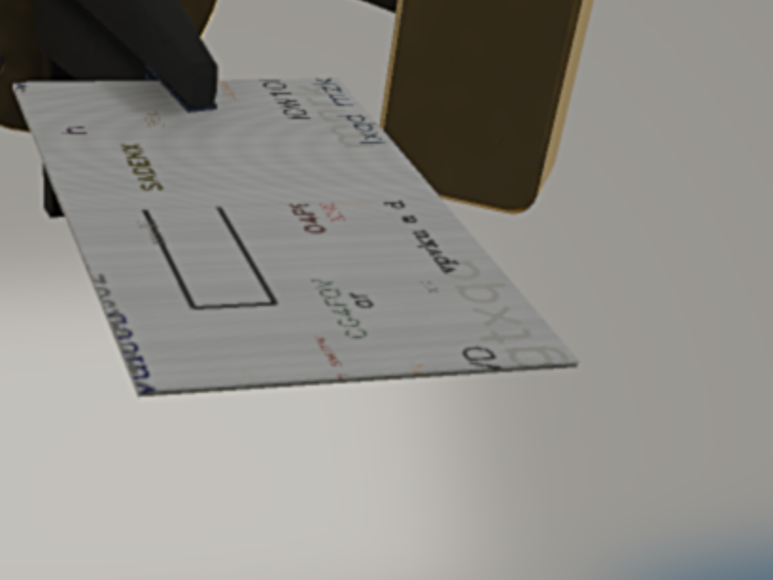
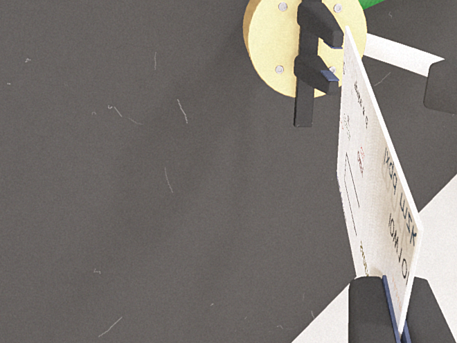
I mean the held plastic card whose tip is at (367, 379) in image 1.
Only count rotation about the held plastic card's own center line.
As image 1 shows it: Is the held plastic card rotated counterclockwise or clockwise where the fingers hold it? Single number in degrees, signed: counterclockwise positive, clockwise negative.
-3

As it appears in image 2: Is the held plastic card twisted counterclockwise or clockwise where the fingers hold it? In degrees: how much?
3° counterclockwise
